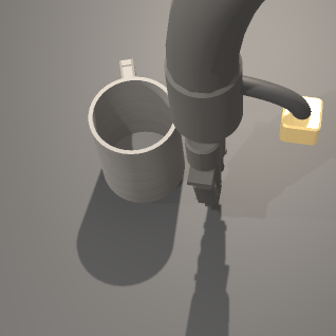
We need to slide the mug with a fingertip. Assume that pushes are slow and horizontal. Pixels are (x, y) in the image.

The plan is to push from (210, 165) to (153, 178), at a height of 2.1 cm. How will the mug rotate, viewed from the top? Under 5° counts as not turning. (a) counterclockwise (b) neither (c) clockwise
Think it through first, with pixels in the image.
In the image, it goes mostly left.
The center of mass is at (138, 138). Projected to the push's height, it's at (141, 149).
The push's line passes below the center of mass.
Pushing left, below the center of mass, turns it clockwise.
Answer: c
